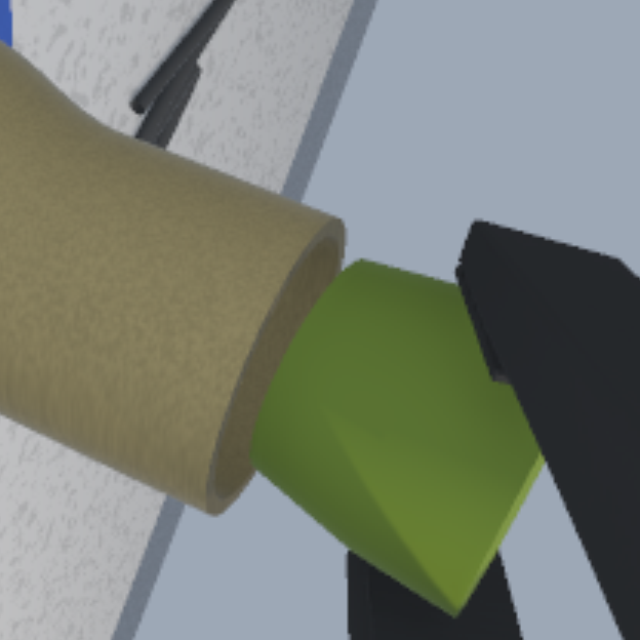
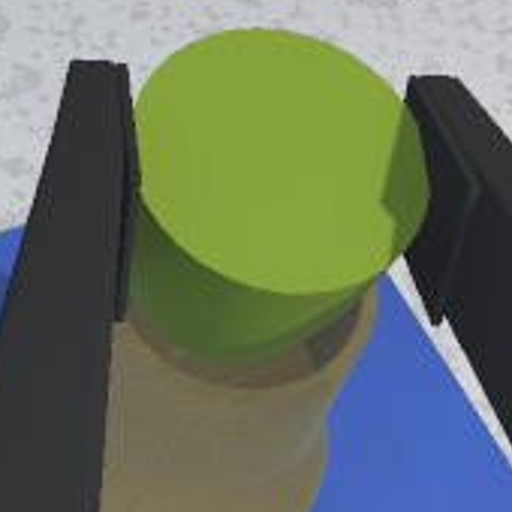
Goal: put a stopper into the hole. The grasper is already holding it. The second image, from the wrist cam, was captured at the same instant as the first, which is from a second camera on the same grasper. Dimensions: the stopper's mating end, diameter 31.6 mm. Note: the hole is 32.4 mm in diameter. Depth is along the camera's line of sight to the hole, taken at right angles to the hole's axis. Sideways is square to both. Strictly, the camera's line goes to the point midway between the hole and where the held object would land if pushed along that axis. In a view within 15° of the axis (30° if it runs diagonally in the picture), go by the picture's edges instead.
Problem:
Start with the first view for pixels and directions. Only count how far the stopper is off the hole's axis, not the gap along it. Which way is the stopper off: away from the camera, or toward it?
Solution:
toward
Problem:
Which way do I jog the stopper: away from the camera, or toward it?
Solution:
away
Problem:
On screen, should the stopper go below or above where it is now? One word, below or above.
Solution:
below
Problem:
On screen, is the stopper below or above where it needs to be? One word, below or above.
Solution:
above
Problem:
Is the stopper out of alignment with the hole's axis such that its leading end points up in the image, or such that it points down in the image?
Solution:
up
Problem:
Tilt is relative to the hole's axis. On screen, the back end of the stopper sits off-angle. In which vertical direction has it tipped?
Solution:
Down
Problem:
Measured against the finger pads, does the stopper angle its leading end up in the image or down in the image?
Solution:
up
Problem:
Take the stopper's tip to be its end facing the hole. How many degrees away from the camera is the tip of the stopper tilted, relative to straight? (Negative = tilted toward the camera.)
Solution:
4°
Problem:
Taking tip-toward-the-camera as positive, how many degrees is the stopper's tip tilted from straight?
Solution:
-4 degrees
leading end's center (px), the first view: (312, 364)
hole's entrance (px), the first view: (279, 368)
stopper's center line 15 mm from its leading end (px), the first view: (431, 427)
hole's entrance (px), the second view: (241, 277)
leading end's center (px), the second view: (227, 266)
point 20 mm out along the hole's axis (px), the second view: (272, 185)
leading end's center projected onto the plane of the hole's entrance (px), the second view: (222, 282)
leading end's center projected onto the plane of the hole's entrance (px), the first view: (283, 352)
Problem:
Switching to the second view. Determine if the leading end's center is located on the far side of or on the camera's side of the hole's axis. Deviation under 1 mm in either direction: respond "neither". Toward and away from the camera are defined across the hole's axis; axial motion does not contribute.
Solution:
camera's side
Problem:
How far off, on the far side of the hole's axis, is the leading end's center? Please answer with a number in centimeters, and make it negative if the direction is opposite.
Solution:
-0.16
